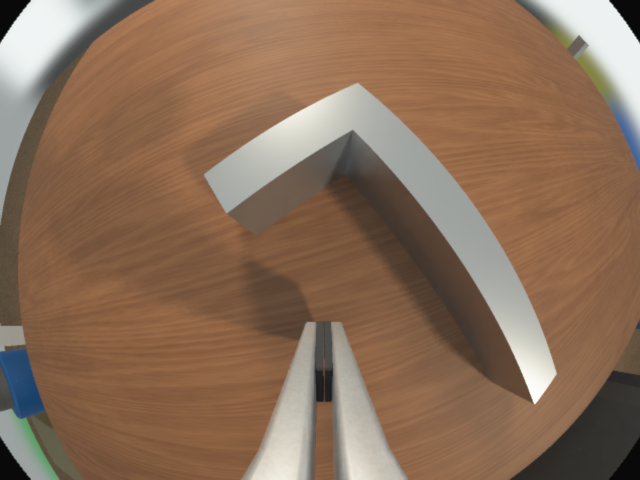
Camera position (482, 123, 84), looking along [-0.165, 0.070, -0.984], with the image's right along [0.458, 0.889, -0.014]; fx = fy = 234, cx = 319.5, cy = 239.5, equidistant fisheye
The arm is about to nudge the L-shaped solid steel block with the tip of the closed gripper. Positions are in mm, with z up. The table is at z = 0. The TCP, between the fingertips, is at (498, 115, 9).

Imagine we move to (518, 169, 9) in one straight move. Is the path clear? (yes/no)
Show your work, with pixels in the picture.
Path of the gripper's tip: (323, 338) to (476, 306)
Height above the table: 9 mm to 9 mm
After 41 mm, a finger hits the L-shaped solid steel block at (459, 299).
Answer: no

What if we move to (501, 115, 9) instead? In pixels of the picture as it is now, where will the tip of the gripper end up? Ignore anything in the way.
(327, 344)

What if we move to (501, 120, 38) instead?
(354, 370)
